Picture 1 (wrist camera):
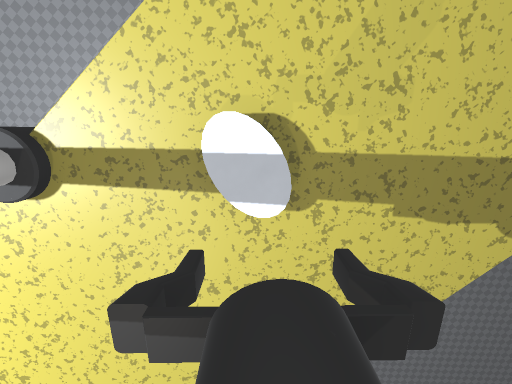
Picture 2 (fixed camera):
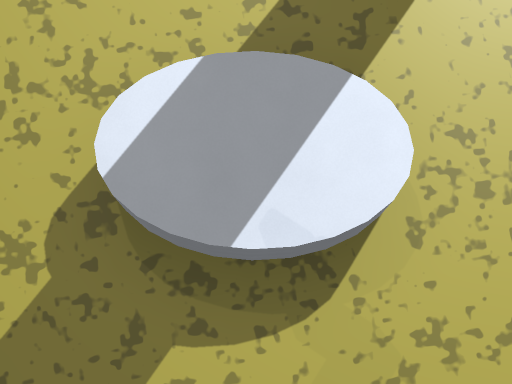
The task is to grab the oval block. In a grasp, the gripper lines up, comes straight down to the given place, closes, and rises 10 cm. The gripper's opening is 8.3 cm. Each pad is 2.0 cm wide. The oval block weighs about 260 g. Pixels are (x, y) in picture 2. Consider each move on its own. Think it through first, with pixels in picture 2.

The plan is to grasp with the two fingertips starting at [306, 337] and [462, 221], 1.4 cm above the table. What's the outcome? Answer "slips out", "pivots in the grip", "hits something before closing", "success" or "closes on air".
Way in: clear.
Between the pads: nothing. They close 1.3 cm to the side of it.
Answer: closes on air

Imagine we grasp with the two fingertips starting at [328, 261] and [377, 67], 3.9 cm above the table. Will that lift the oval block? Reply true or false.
Way in: clear.
Between the pads: nothing. They close 0.5 cm short of it.
Answer: false
